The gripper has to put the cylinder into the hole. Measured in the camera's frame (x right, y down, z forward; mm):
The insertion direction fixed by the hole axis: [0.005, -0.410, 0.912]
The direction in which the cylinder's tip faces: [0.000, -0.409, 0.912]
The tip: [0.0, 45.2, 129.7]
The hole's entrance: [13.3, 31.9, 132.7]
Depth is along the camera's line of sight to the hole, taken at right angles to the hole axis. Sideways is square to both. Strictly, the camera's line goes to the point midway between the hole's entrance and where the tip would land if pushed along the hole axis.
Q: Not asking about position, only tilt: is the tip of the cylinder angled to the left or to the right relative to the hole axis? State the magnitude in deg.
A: 0°

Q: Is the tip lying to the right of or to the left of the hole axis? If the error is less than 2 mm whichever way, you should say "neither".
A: Left

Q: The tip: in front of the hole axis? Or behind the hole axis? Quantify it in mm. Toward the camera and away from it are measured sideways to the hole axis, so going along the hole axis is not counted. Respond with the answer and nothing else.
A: 9.9 mm behind
